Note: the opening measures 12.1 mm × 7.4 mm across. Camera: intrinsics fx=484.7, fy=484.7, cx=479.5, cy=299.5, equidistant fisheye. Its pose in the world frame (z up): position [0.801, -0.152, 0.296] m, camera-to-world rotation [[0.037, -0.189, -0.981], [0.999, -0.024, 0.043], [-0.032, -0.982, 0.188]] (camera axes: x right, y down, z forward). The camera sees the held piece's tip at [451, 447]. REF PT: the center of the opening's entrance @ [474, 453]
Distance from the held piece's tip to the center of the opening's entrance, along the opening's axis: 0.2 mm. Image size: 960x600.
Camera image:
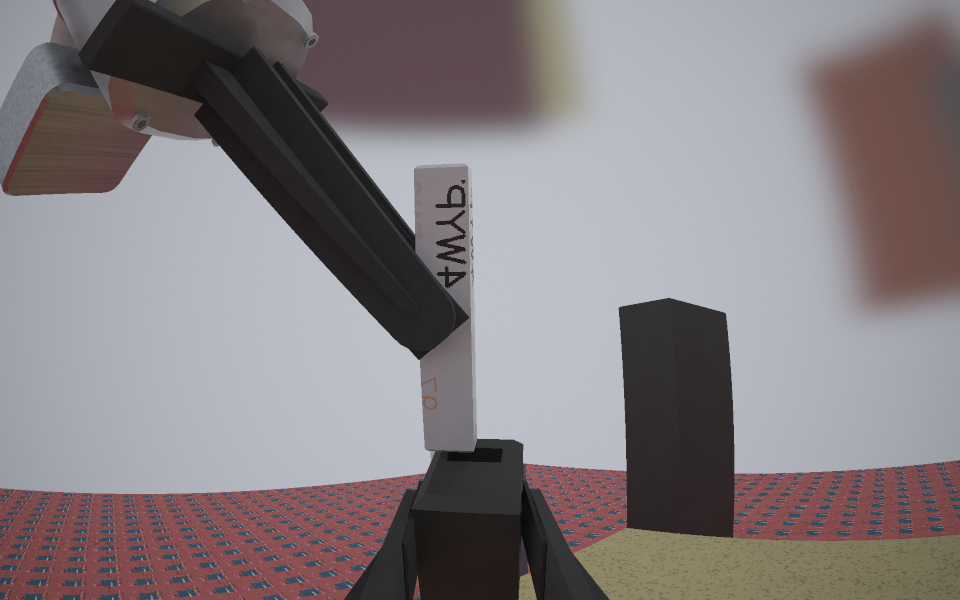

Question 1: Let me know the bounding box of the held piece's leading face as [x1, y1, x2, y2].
[428, 441, 473, 452]
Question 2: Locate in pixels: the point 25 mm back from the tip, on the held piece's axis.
[447, 345]
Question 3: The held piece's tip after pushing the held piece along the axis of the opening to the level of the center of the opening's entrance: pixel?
[451, 447]
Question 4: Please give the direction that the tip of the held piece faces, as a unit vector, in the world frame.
[-0.34, 0.00, -0.94]
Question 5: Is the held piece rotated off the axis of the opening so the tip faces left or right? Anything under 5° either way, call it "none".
none
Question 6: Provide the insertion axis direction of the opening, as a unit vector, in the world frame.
[-0.34, 0.00, -0.94]
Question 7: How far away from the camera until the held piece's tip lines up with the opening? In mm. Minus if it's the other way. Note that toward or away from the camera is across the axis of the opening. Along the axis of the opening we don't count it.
-3.6
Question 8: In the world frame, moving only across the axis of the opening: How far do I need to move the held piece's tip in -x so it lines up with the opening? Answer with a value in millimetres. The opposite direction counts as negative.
-3.4
